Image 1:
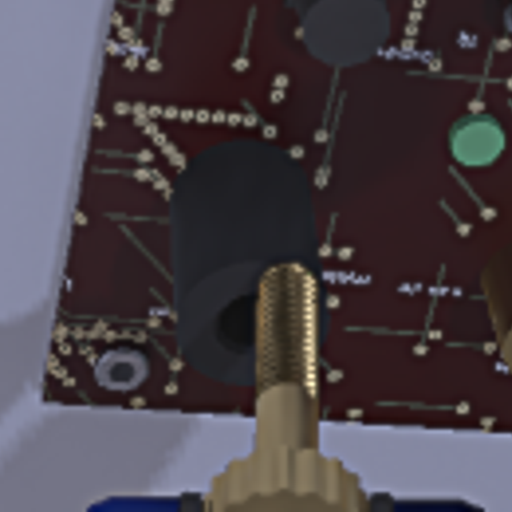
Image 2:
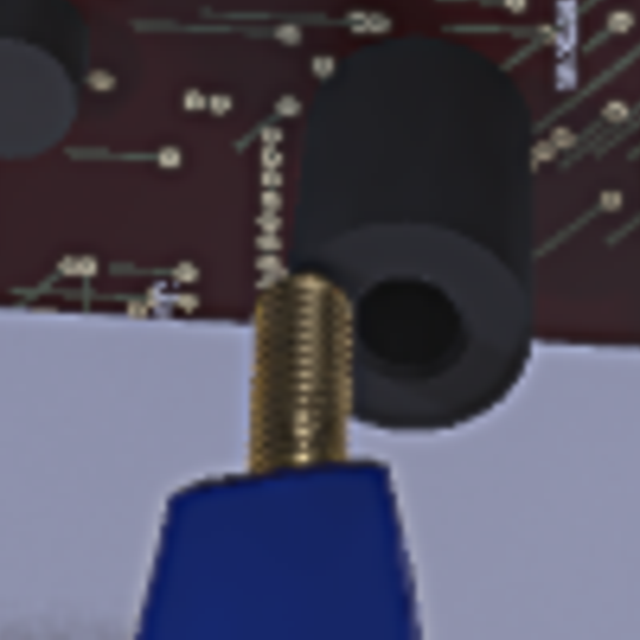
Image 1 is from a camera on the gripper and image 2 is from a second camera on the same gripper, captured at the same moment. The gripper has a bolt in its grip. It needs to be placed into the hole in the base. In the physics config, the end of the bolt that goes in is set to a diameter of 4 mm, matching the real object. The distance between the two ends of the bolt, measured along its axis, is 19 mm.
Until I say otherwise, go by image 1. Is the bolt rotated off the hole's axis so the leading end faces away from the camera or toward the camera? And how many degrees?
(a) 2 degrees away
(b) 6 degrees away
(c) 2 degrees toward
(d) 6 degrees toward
c
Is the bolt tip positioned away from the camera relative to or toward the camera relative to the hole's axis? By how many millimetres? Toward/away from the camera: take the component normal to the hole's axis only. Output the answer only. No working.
toward, 4 mm
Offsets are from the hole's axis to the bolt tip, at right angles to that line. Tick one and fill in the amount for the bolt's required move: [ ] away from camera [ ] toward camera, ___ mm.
Away from camera, 4 mm
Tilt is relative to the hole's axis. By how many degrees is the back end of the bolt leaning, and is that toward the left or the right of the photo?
6°, toward the left.
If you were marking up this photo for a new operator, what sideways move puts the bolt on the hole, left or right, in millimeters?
Left, 3 mm
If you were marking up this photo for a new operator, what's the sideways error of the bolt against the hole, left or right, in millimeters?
Right, 3 mm
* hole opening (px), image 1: (252, 324)
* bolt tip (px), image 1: (288, 285)
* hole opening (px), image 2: (406, 328)
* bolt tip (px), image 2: (301, 307)
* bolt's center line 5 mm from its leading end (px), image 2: (299, 407)
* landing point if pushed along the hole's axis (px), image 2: (303, 291)
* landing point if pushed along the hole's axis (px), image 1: (287, 275)
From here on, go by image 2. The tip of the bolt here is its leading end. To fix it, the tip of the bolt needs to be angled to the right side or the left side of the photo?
It needs to be angled to the right side.
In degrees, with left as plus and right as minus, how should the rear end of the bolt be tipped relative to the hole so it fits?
+4°
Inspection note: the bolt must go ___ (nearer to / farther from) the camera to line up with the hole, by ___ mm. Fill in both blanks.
Farther from, 1 mm
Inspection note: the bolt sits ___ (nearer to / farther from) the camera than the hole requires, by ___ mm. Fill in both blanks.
Nearer to, 1 mm
